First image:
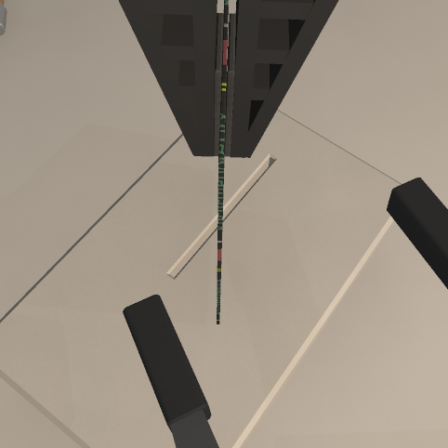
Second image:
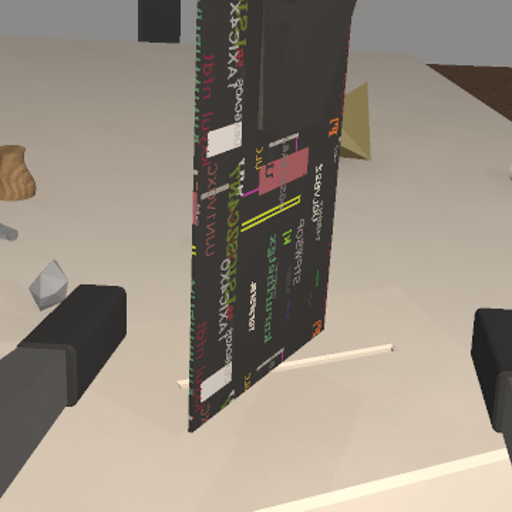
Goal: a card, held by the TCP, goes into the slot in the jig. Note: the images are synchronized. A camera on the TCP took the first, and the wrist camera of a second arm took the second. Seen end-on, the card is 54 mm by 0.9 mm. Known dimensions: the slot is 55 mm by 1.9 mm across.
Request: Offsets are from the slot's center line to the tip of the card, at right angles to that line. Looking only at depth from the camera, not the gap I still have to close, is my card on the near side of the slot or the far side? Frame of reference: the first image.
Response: It's on the near side.
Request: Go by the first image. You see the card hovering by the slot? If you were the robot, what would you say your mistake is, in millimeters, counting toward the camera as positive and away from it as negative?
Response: +11.4 mm
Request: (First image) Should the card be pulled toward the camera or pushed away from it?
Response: pushed
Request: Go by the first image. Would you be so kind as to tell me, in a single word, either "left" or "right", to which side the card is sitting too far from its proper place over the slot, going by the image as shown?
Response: left
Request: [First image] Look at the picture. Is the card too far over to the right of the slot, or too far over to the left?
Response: left
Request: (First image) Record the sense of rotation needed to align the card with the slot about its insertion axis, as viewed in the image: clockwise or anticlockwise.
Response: clockwise
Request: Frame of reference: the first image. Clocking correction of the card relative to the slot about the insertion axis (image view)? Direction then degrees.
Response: CW 35 deg
